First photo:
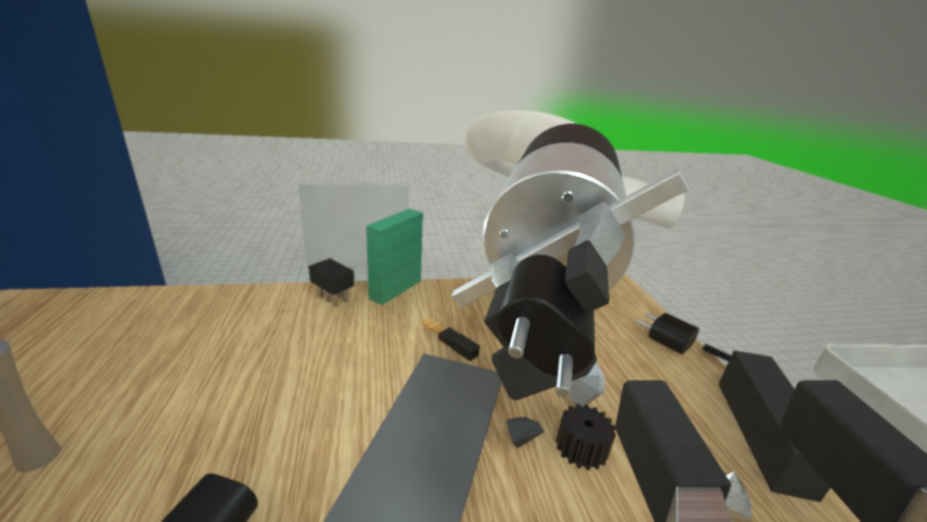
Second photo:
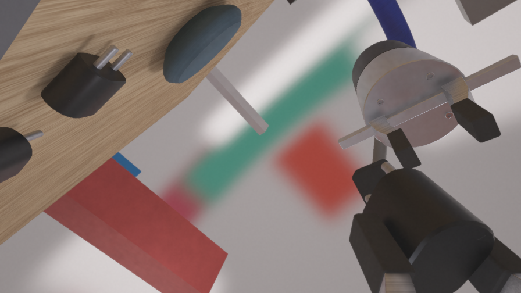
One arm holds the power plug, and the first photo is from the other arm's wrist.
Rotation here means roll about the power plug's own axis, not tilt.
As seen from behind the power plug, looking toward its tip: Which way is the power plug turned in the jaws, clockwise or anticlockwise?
clockwise
